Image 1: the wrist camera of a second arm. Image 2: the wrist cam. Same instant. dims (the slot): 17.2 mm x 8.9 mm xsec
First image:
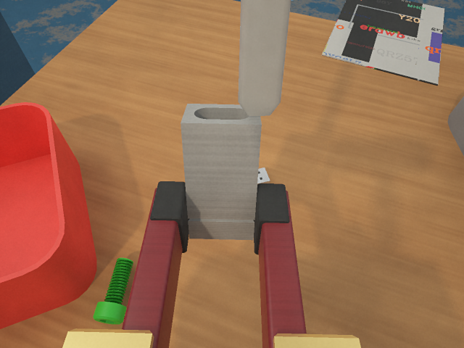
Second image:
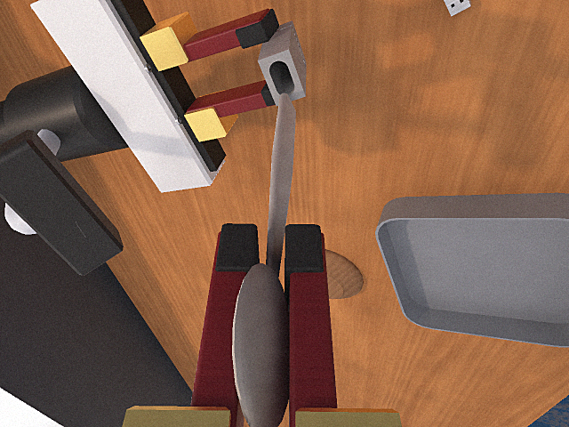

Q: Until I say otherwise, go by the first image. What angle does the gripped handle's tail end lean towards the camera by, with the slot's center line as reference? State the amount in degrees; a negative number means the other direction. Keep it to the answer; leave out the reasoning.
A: 0
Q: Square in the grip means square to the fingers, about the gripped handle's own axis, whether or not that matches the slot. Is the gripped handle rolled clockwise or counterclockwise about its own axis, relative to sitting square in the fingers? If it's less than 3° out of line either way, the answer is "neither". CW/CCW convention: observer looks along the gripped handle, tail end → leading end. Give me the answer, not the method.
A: counterclockwise
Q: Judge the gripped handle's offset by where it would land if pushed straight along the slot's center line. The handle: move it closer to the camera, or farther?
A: Farther
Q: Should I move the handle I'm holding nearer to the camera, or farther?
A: I should move it farther.
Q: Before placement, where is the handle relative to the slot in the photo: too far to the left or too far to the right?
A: It's too far to the right.
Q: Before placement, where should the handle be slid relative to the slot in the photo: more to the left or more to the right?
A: It should be slid more to the left.
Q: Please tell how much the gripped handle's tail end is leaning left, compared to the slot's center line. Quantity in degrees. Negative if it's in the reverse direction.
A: 0
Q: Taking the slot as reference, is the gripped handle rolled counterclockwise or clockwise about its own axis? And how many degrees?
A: counterclockwise, 4°
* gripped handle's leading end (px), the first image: [258, 114]
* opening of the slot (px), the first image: [222, 113]
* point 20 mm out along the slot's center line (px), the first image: [222, 44]
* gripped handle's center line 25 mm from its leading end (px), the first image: [264, 24]
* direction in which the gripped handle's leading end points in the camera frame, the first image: [-0.02, 0.84, 0.55]
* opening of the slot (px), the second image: [282, 79]
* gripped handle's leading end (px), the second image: [288, 101]
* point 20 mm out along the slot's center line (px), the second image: [279, 97]
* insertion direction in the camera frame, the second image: [0.05, -0.64, 0.76]
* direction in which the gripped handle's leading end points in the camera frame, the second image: [0.05, -0.64, 0.76]
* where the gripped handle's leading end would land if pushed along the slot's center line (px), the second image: [288, 101]
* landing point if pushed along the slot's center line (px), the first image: [258, 115]
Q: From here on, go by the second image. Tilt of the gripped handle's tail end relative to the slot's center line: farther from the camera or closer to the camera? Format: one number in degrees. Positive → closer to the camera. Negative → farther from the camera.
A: 0
